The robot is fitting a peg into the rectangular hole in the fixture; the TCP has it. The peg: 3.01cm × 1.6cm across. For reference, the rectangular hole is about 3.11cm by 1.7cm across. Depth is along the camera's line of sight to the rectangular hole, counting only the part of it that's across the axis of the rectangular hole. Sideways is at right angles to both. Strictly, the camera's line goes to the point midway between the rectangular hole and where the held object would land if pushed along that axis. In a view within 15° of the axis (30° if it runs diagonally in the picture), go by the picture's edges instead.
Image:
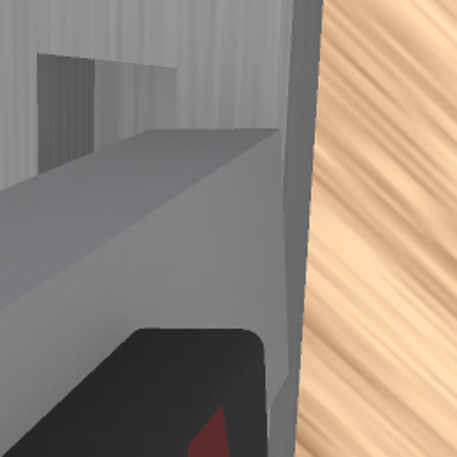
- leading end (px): [219, 252]
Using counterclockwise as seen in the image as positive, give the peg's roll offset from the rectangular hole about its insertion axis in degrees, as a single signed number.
6.6
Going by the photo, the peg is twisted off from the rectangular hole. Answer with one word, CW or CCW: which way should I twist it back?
CW
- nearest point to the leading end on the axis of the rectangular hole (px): [98, 189]
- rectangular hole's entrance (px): [105, 184]
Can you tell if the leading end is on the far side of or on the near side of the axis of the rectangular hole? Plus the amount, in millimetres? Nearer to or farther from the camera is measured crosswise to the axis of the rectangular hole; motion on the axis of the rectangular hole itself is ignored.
near side, 6 mm
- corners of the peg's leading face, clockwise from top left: [149, 129], [280, 128], [288, 373], [160, 371]
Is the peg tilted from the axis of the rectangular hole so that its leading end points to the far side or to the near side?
far side
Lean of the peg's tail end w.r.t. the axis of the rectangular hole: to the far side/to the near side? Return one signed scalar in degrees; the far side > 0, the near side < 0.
-3.6
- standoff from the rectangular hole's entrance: 2 mm
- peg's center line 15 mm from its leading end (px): [161, 307]
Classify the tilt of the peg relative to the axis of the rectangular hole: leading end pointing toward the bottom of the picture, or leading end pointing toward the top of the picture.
down
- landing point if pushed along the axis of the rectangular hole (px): [224, 246]
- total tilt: 5.4°
